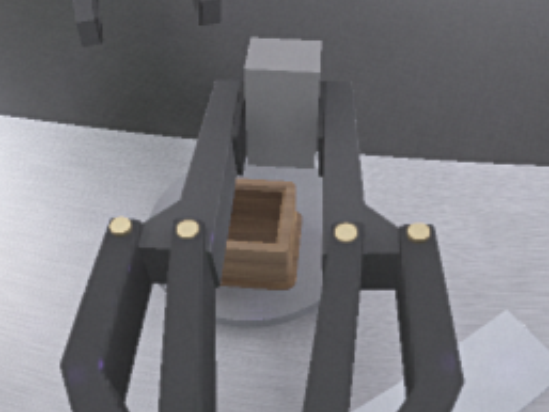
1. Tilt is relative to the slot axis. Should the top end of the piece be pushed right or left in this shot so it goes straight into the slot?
Left.
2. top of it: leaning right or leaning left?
right
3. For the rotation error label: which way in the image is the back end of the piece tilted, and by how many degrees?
Right, 2°
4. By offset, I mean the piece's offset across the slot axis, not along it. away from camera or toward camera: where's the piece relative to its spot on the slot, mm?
toward camera, 3.6 mm
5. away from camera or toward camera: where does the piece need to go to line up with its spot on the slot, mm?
away from camera, 3.6 mm
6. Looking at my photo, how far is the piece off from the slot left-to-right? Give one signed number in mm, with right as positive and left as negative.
+14.9 mm
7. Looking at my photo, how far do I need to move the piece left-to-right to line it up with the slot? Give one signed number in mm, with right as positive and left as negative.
-14.9 mm
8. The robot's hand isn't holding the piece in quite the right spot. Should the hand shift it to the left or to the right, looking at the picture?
It should shift it to the left.
